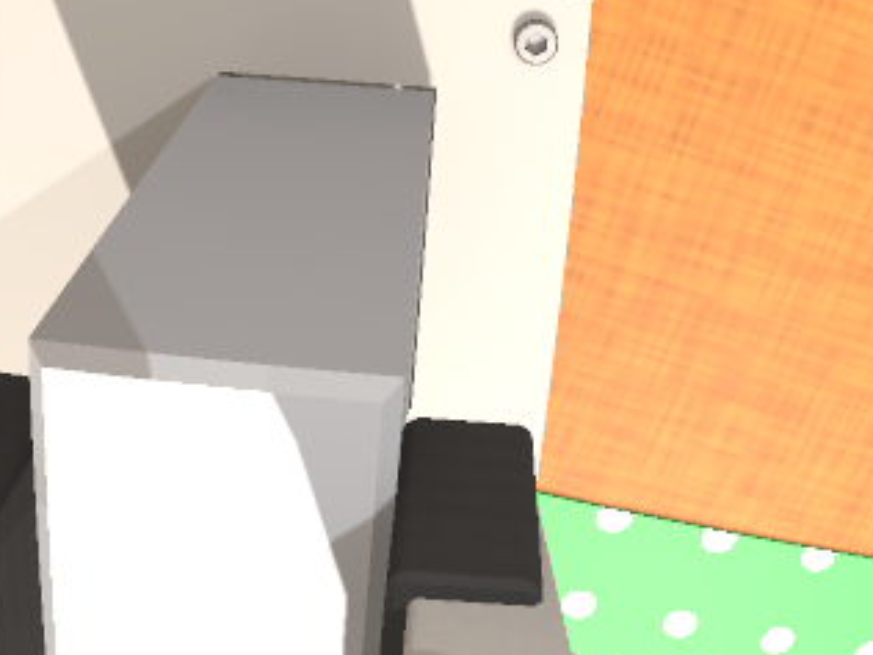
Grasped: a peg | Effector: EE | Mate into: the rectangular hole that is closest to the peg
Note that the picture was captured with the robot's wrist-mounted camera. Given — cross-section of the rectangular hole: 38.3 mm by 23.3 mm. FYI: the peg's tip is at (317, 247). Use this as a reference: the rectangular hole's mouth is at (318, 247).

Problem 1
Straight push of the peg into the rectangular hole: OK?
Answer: Yes. It's lined up and straight, so guide it straight in.
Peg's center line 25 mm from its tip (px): (287, 347)
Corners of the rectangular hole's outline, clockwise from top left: (218, 71), (436, 87), (411, 408), (211, 390)
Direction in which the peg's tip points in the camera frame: [0.11, -0.23, 0.97]
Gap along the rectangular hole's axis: 0.2 mm
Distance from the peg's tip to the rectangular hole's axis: 0.1 mm
